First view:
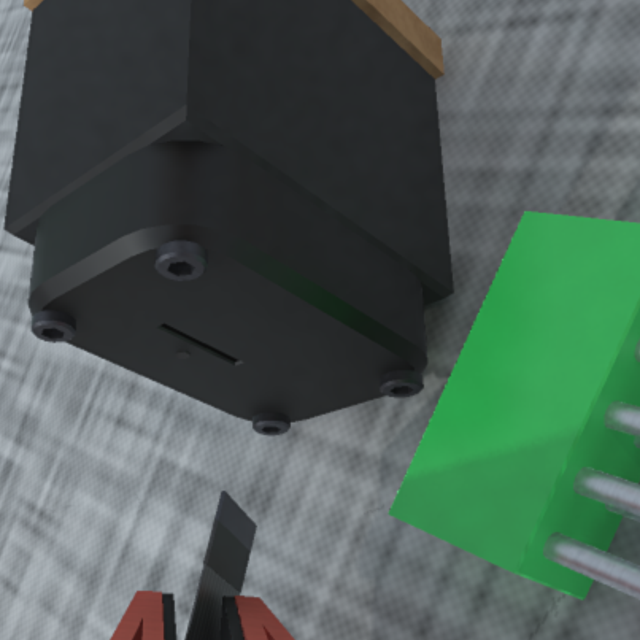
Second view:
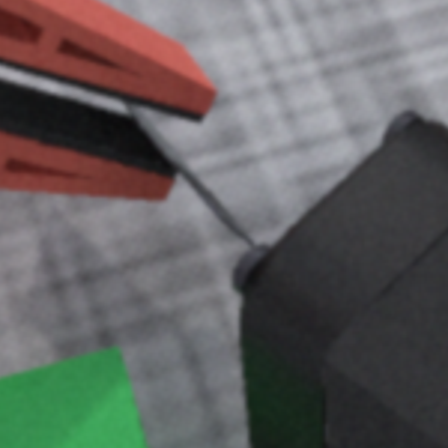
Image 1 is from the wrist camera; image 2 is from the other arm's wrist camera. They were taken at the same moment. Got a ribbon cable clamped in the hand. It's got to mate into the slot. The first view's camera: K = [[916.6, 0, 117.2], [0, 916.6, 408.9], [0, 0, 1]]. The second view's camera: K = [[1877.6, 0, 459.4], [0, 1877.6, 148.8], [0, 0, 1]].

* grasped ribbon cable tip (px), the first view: [240, 508]
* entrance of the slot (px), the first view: [201, 345]
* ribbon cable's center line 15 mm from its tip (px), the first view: [213, 615]
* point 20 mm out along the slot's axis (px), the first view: [196, 484]
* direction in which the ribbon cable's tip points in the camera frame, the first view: [0.27, -0.91, 0.32]
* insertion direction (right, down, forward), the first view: [0.06, -0.92, 0.38]
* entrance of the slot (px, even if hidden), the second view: [350, 285]
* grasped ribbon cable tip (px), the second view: [238, 233]
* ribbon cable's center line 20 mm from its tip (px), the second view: [146, 123]
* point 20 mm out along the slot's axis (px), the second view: [225, 194]
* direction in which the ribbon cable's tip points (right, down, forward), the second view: [0.64, 0.69, -0.34]
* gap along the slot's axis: 20.4 mm
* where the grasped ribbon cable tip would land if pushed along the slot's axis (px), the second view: [361, 323]
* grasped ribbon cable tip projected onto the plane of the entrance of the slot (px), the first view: [241, 374]

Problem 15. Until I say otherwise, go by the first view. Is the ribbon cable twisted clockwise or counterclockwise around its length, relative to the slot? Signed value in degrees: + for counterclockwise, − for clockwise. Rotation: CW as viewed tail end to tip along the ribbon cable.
-24

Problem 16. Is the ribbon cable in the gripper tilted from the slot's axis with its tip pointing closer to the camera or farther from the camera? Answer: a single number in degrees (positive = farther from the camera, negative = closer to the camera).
-2

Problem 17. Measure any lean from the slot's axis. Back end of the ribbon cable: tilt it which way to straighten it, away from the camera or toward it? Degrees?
Toward the camera, 2°

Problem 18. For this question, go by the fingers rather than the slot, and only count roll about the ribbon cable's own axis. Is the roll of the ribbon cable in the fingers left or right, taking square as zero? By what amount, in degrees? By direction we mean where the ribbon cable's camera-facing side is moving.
left, 24°

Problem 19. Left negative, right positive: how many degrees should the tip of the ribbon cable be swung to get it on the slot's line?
-13°

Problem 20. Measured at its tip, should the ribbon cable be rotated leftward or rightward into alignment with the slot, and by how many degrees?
Leftward, 13°

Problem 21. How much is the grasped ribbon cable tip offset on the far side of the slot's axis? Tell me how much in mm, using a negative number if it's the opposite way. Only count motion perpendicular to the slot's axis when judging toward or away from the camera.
9.1

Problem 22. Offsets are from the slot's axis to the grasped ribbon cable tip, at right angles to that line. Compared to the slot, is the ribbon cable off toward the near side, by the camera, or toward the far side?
Toward the far side, 9.1 mm.

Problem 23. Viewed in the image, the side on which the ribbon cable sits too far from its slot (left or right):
Right
